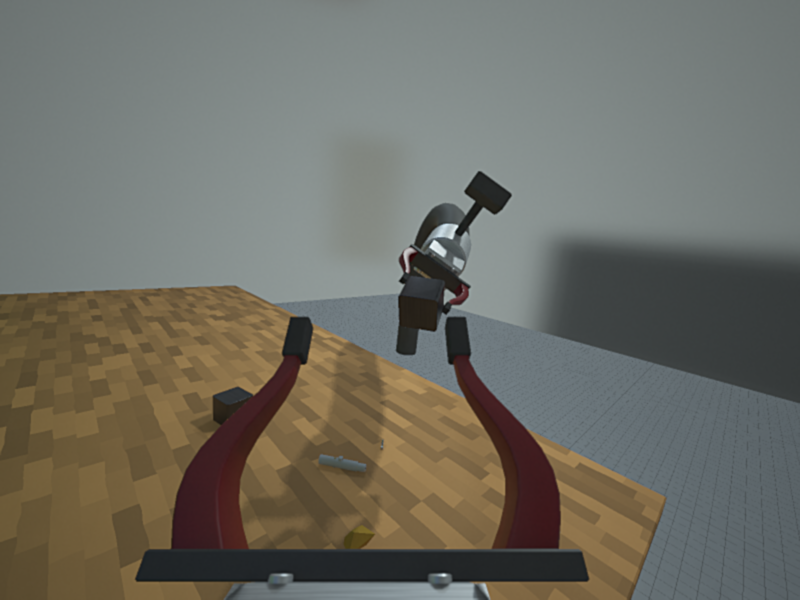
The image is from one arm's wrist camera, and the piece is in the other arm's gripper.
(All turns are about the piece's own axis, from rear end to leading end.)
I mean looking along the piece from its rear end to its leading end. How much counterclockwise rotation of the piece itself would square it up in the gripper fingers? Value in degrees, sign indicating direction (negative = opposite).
31
